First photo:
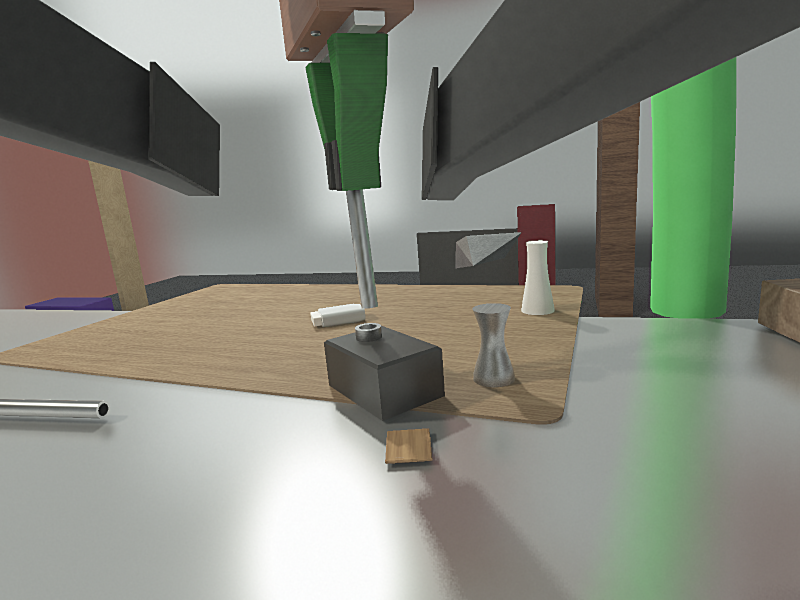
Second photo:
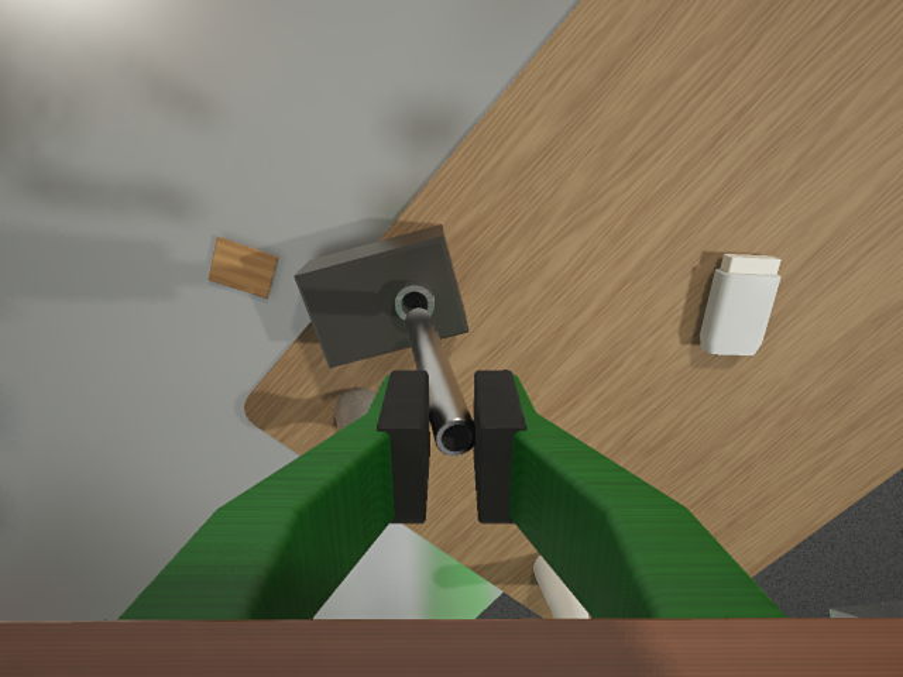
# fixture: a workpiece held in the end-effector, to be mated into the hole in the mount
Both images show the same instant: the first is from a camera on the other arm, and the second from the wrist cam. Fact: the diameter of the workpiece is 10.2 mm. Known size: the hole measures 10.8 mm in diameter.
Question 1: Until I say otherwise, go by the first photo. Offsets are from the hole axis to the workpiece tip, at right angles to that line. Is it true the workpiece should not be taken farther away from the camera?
Yes

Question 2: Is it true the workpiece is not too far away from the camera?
No

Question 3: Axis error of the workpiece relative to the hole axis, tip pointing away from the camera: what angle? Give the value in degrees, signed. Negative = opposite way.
-7

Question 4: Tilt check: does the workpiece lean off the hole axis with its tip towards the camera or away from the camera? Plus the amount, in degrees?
Towards, 7°

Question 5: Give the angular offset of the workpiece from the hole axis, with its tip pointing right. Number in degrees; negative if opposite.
2

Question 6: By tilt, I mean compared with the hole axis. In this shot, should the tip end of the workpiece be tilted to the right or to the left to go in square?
It should be tilted to the left.
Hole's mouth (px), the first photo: (367, 326)
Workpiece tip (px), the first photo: (369, 307)
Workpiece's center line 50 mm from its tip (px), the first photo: (358, 223)
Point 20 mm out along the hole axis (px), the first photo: (364, 294)
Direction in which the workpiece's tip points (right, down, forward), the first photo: [0.12, 0.99, 0.12]
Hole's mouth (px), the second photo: (414, 304)
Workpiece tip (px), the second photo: (418, 320)
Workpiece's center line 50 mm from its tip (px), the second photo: (436, 377)
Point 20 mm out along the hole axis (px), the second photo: (413, 321)
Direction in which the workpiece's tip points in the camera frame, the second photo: [-0.17, -0.36, 0.92]
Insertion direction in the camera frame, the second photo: [-0.04, -0.36, 0.93]
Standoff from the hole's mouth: 11.4 mm
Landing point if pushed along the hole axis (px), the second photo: (419, 311)
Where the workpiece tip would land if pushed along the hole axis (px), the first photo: (371, 325)
